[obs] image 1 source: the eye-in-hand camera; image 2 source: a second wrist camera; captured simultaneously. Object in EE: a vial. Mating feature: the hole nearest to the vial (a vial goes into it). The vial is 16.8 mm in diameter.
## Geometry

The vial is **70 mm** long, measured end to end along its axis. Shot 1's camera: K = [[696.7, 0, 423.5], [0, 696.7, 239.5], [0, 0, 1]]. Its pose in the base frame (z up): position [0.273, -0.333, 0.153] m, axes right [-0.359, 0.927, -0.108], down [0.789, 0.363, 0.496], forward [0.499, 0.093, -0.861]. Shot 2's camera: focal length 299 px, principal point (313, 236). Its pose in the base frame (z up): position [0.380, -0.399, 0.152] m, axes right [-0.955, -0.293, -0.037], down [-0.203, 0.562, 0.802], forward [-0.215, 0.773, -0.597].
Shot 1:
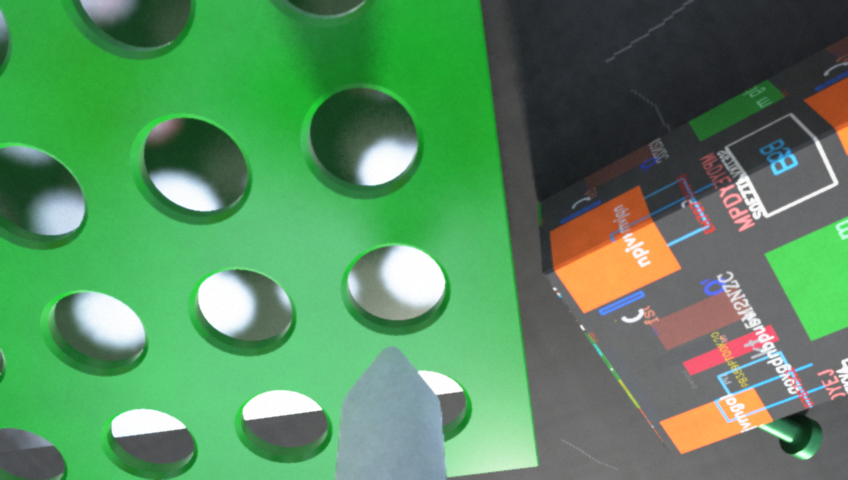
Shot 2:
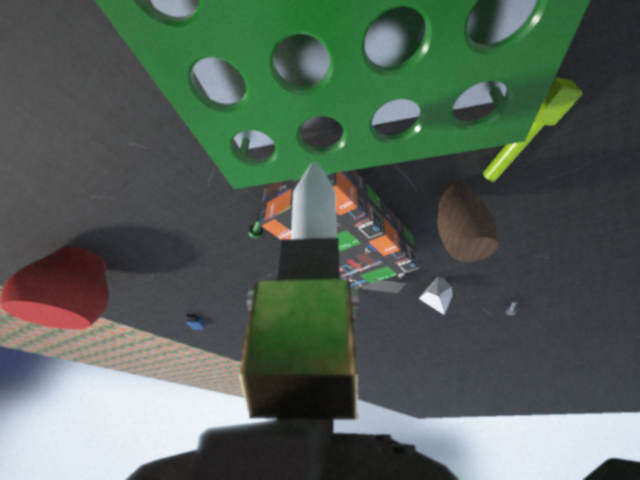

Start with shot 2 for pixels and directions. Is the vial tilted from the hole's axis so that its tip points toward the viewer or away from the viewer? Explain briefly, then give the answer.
If it were straight, the vial would be seen about 46° from end-on
It's seen about 48° from end-on
Its back end leans 48 - 46 = 2° away from the viewer, so its tip points toward the viewer
Answer: Toward
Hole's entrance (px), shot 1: (395, 291)
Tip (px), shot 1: (391, 355)
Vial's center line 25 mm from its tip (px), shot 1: (391, 455)
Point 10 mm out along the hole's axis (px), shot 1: (394, 319)
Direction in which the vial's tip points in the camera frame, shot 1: [-0.04, -0.48, 0.87]
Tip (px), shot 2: (314, 165)
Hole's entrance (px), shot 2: (321, 136)
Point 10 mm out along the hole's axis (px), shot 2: (321, 152)
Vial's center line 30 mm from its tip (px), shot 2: (314, 226)
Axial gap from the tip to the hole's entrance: 17.6 mm
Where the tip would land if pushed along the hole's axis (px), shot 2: (315, 136)
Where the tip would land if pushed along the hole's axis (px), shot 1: (394, 302)

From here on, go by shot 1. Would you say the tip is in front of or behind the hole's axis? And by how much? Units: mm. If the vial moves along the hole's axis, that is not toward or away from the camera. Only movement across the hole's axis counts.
Behind, 2.9 mm

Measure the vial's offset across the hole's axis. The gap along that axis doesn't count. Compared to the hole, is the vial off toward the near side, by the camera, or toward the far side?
Toward the far side, 2.9 mm.
